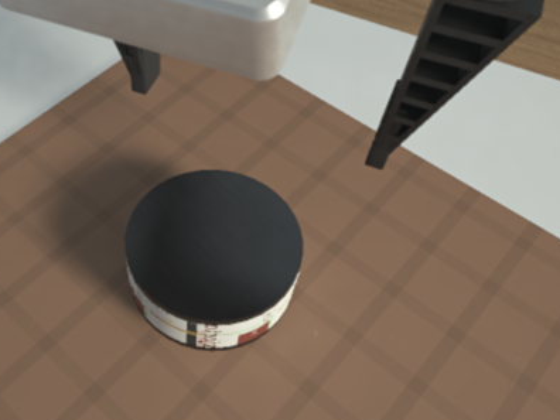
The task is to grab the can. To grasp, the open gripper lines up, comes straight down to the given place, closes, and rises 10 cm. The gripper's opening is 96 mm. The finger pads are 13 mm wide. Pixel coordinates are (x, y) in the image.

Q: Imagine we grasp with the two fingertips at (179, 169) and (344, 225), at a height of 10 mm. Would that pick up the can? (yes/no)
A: no
